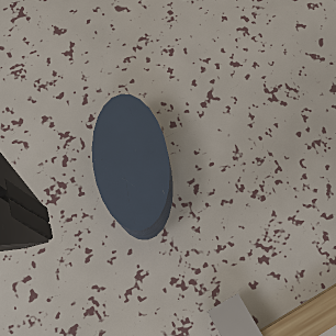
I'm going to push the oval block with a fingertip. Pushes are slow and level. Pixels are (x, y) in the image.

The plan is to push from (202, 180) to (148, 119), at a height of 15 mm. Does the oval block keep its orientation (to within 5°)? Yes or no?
No
